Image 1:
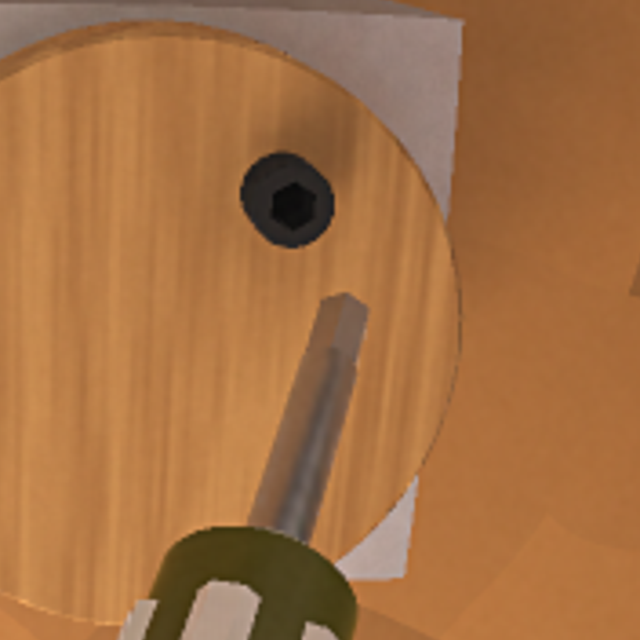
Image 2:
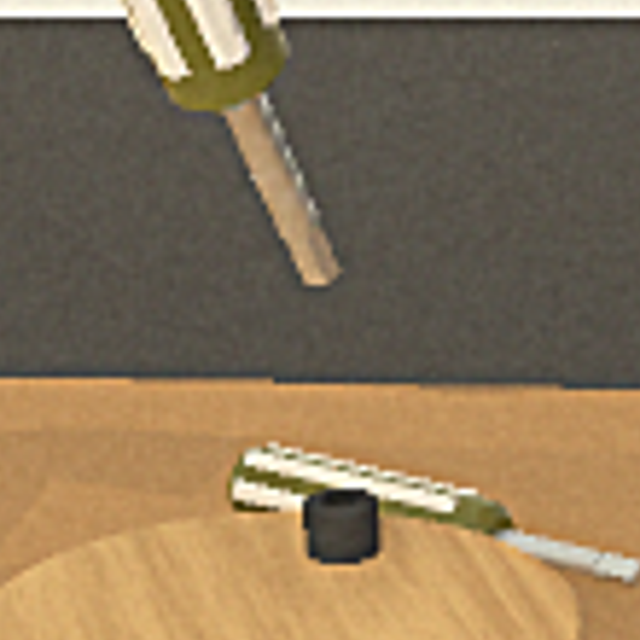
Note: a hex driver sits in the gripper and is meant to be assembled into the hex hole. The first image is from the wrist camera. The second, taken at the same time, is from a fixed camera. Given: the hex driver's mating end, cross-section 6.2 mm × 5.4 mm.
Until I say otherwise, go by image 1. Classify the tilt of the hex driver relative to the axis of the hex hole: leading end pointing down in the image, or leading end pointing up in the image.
Up
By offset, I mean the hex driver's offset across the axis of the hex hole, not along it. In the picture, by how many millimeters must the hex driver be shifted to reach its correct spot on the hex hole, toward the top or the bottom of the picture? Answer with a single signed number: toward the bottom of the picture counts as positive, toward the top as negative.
-3.2 mm
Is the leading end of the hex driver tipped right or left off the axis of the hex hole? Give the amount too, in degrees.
21 deg right
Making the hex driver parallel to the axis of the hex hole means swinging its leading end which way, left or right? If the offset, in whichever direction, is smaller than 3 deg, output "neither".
Left
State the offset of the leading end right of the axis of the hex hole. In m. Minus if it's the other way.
-0.0020
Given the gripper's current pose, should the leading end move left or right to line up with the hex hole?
Right
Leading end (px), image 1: (344, 312)
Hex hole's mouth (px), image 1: (293, 206)
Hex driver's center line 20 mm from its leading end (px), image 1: (309, 434)
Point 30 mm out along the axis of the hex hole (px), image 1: (348, 266)
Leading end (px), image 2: (321, 274)
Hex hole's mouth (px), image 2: (340, 500)
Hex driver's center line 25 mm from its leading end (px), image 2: (266, 152)
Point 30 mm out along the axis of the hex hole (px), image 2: (332, 314)
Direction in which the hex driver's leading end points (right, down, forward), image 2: [0.30, 0.59, 0.75]
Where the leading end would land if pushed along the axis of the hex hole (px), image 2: (332, 508)
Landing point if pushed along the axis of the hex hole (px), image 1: (278, 229)
